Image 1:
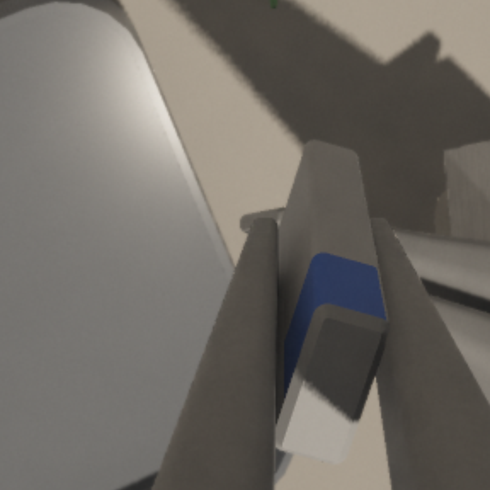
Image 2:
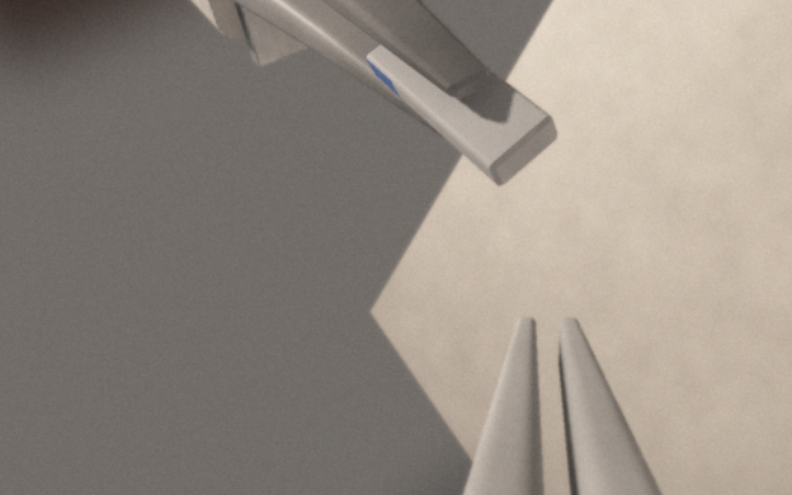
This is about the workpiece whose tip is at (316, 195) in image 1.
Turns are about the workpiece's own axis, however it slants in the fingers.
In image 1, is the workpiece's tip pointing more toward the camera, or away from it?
Away
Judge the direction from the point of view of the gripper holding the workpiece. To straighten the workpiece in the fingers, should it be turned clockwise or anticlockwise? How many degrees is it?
Anticlockwise, 17°
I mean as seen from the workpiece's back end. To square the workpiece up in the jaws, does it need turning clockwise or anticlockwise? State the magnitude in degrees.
Anticlockwise, 17°
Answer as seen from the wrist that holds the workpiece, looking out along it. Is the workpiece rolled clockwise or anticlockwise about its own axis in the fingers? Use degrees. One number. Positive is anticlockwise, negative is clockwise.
-17
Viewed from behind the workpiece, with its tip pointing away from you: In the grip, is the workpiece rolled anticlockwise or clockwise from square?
Clockwise
